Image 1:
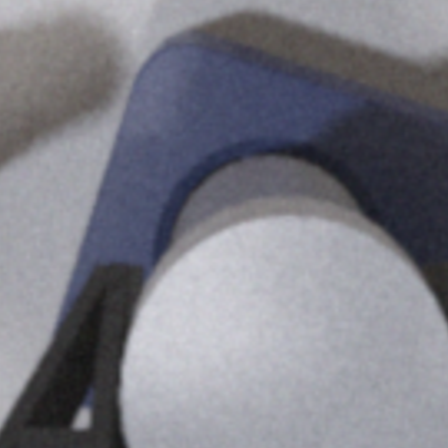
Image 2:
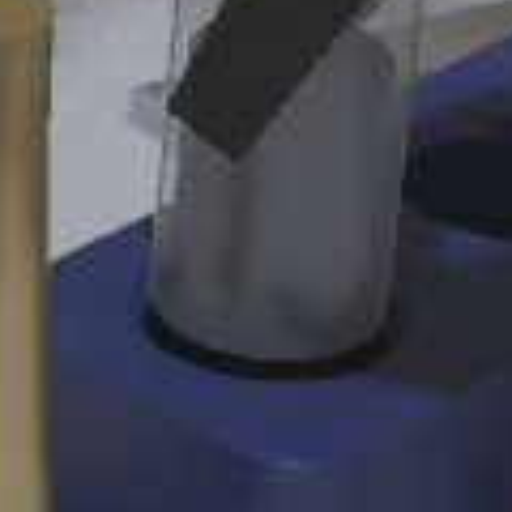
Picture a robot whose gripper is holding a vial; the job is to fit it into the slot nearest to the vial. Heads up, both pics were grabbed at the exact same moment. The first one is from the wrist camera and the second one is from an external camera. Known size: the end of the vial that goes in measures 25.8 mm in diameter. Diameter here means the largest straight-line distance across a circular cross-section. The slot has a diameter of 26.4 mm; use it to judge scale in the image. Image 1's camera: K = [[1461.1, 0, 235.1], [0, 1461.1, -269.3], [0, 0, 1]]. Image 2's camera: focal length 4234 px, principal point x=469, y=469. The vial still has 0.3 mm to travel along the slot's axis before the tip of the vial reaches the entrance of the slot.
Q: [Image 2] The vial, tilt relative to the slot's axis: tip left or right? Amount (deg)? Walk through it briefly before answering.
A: Tip at x=266, y=306
20 mm back along its center line: x=283, y=141
If it were straight, that would be at x=283, y=142
The difference has a component of 0.6 px right
At about 9.51 px/mm, that's 0.6 / 9.51 = 0.1 mm
Its rear end leans asin(0.1 / 20) = 0° that way
So: 0 deg
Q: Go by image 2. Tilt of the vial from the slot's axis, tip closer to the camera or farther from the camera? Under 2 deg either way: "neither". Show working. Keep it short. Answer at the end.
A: Tip at x=266, y=306
20 mm back along its center line: x=283, y=141
If it were straight, that would be at x=283, y=142
The difference has a component of 0.8 px farther from the camera
At about 4.45 px/mm, that's 0.8 / 4.45 = 0.2 mm
Its rear end leans asin(0.2 / 20) = 1° that way, so its tip points closer to the camera
So: neither
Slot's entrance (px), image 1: x=270, y=258
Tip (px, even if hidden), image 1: x=270, y=259
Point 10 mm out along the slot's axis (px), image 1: x=272, y=277
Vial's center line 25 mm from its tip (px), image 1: x=278, y=309
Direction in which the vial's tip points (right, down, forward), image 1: [-0.01, 0.14, 0.99]
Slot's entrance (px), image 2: x=266, y=308
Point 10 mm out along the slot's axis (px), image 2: x=274, y=227
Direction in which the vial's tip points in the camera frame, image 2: [-0.12, 0.85, 0.52]
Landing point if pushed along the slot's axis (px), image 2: x=266, y=308
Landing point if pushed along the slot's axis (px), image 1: x=270, y=258
